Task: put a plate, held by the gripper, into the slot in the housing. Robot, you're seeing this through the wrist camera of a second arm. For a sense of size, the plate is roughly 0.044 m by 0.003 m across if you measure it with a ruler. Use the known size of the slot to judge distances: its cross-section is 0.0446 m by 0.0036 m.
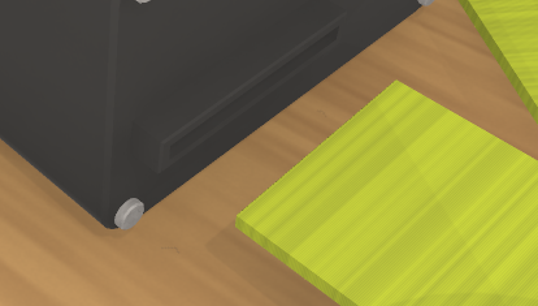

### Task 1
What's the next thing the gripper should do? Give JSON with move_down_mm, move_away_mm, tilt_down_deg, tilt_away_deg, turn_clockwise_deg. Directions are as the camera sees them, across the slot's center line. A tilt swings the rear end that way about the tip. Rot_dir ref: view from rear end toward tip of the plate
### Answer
{"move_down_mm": -2.9, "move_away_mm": -8.4, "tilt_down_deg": 0, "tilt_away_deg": 0, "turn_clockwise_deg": 3}
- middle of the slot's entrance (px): (258,89)
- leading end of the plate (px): (318,149)
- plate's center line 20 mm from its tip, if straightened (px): (420,216)
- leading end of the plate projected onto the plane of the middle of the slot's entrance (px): (264,113)
